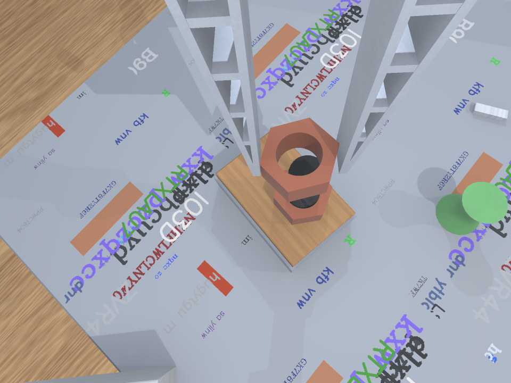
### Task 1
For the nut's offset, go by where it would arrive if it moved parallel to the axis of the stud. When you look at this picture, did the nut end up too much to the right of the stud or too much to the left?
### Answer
left
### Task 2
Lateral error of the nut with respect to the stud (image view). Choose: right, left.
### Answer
Left
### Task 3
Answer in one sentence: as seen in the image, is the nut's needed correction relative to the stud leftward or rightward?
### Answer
Its needed correction is rightward.
